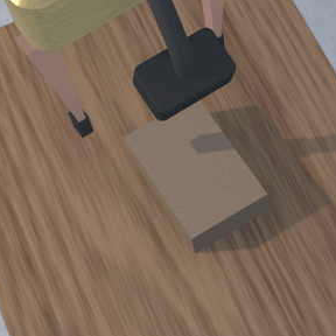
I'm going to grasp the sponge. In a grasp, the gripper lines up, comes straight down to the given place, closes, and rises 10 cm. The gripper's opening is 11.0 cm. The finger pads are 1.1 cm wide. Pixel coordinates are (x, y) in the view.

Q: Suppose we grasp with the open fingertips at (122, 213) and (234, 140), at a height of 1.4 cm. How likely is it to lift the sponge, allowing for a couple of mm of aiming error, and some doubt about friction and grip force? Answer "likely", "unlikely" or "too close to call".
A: likely
